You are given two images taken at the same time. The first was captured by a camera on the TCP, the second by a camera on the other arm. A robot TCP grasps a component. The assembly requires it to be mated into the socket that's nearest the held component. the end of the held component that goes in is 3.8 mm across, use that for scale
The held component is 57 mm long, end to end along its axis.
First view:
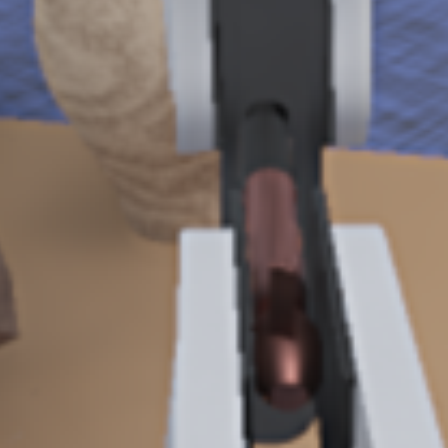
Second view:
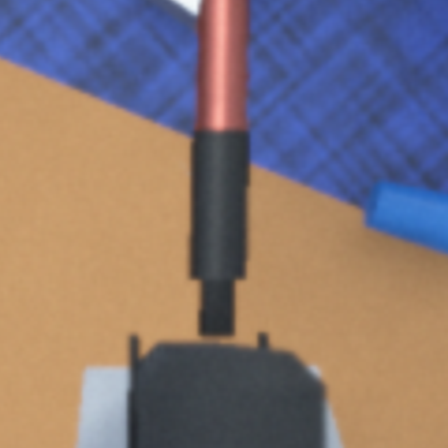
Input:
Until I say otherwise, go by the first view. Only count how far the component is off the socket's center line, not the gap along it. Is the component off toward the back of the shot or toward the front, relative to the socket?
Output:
Toward the front

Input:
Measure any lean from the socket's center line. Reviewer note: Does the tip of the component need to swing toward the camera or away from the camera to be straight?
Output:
The tip needs to swing 2° toward the camera.

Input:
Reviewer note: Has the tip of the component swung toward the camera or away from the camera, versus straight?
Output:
The tip has swung 2° away from the camera.

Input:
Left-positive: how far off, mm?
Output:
1 mm

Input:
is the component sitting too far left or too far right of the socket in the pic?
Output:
too far left

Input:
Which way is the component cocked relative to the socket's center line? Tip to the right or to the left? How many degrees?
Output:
1° right
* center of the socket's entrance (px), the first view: (271, 117)
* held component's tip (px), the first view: (261, 115)
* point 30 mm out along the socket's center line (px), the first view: (293, 247)
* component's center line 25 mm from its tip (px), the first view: (271, 215)
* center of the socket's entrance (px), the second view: (203, 345)
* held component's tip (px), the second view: (216, 336)
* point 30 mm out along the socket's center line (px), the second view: (201, 54)
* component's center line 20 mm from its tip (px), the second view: (220, 142)
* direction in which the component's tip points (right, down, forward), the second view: [-0.02, 1.00, 0.09]
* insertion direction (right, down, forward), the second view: [0.01, 1.00, 0.06]
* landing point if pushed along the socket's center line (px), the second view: (216, 344)
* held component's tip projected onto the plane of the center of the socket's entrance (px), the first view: (260, 112)
